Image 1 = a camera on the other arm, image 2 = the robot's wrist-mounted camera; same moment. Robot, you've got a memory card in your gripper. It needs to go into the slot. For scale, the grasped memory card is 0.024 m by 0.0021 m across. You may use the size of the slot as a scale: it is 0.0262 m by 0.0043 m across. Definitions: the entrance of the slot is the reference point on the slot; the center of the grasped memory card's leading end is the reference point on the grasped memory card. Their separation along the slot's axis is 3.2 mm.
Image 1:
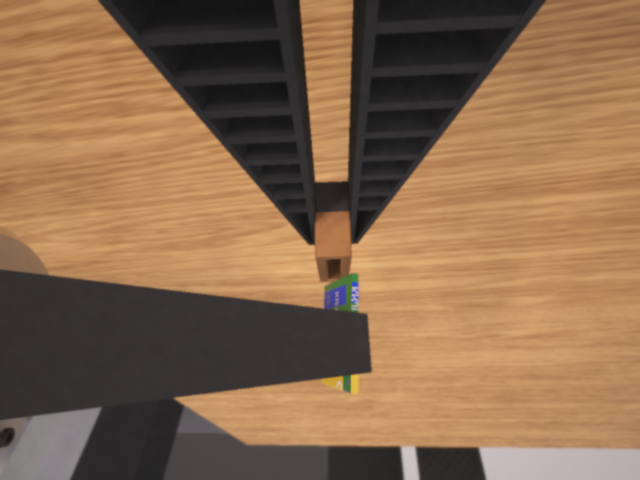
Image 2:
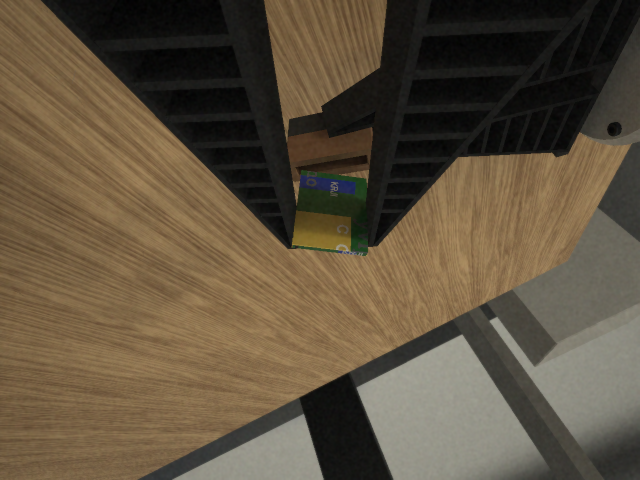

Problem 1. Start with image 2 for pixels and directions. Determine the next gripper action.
Swing the memory card's back end 3 deg to the right and 2 deg further from the camera, pivoting on its leading end. Twist it 21 deg anticlockwise, as seen from its back end. Shift the memory card 1 mm to the left and 2 mm nearer to the camera. Then slide it straight in.
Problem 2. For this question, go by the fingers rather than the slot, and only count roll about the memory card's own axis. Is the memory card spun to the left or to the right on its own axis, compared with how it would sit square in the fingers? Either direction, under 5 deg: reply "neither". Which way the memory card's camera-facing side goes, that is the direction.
right
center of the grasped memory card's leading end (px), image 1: [339, 280]
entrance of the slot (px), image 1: [333, 270]
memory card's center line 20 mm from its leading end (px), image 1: [338, 345]
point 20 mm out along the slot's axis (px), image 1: [335, 334]
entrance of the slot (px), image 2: [331, 166]
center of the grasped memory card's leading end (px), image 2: [333, 175]
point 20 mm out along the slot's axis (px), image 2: [331, 210]
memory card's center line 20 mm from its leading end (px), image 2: [331, 219]
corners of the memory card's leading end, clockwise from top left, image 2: [301, 169], [366, 178], [365, 182], [300, 173]
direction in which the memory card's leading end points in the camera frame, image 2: [0.06, -0.84, 0.54]
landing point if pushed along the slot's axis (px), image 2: [333, 169]
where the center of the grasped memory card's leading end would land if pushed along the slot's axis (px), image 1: [339, 270]
